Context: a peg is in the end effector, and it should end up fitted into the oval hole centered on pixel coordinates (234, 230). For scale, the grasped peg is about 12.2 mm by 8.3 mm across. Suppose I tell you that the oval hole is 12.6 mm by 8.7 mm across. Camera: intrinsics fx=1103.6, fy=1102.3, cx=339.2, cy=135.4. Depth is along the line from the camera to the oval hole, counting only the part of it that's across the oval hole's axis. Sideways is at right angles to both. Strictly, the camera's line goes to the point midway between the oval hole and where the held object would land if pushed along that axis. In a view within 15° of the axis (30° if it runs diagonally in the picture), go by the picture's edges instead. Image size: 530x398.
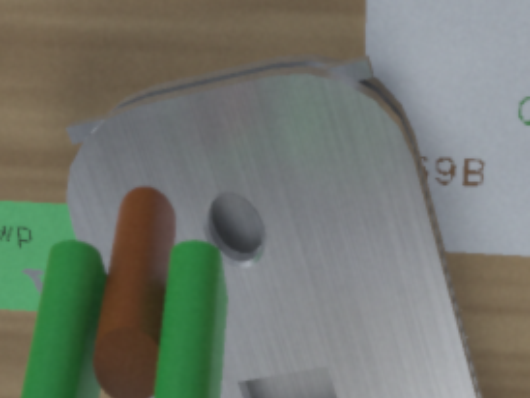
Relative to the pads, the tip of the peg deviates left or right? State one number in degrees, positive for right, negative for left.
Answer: -5

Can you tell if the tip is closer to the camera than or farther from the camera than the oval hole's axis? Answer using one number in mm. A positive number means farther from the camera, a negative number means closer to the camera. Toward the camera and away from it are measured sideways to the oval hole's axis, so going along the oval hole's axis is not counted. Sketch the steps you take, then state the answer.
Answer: Tip at (147, 222), oval hole at (234, 230)
Gap along the axis ≈ 20.3 mm
Pushed straight in, it lands at (179, 165)
Its miss has a component of 34.8 px closer to the camera
Scale that way ≈ 5.47 px/mm
Offset = 34.8 / 5.47 = 6.4 mm
Answer: -6.4

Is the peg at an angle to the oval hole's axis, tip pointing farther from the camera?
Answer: no

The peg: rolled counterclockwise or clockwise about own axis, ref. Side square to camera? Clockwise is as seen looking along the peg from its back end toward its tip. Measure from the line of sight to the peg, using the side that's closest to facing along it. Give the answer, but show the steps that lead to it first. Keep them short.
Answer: Across its tip, its midline runs from (118, 223) to (176, 220)
Square to the camera, that would run from (118, 218) to (175, 225)
So it's rolled about 10° counterclockwise
Answer: counterclockwise

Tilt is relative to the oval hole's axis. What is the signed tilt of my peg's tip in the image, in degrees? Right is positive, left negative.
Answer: -12°

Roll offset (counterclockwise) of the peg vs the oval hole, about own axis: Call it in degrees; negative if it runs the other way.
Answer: -15

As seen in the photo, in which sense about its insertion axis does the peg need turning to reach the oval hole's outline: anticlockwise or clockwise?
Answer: anticlockwise

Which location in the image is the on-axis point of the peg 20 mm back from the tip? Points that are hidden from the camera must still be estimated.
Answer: (135, 309)

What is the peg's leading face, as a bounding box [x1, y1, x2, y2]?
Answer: [117, 186, 176, 256]

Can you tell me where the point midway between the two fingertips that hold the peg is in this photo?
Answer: (141, 274)

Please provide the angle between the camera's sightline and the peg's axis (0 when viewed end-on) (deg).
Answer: 34

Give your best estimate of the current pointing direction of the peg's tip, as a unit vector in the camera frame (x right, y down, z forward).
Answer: [-0.08, -0.49, 0.87]

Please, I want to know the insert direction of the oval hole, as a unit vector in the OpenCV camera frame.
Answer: [0.09, -0.37, 0.92]

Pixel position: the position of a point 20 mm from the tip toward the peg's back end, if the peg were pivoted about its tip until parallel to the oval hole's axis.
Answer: (106, 292)

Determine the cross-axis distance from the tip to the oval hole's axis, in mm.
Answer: 14.0
